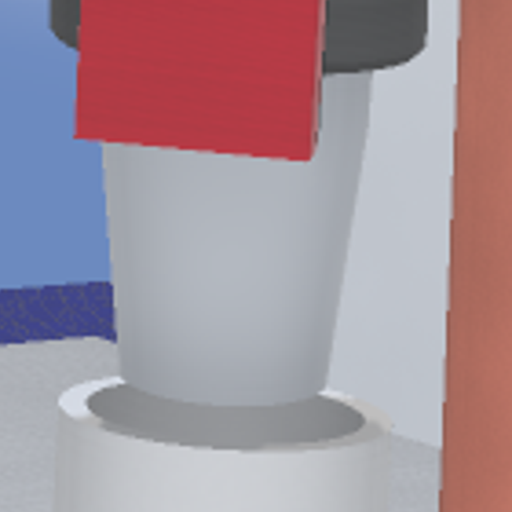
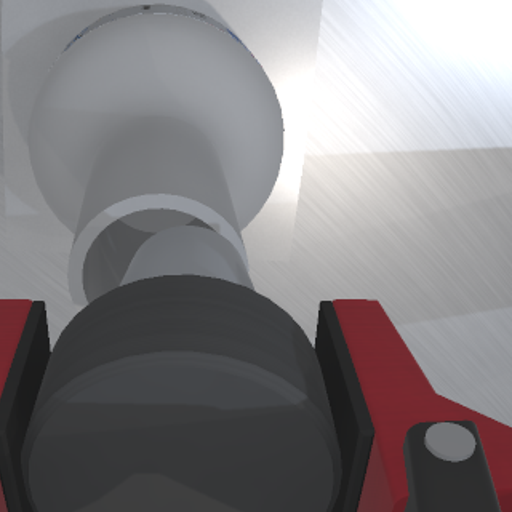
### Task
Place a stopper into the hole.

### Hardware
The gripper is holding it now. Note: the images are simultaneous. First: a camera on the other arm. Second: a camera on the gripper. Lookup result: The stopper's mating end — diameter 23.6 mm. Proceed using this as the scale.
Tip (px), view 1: (222, 376)
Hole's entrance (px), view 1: (224, 410)
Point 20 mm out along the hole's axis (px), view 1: (236, 178)
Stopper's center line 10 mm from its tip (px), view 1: (227, 263)
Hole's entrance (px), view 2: (158, 279)
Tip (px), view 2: (187, 279)
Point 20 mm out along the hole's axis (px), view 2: (159, 349)
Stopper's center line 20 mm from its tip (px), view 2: (185, 350)
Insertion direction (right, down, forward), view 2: [-0.04, -0.49, 0.87]
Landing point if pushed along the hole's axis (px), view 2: (187, 274)
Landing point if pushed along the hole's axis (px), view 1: (221, 398)
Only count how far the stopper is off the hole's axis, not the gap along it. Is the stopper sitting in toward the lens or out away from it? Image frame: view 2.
in
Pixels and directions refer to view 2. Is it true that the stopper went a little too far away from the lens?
No
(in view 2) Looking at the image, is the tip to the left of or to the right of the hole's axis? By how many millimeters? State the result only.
4.6 mm right
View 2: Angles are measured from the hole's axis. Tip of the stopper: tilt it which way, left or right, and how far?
3° to the left
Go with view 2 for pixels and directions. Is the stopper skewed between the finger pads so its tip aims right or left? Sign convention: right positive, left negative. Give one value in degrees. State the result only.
+1
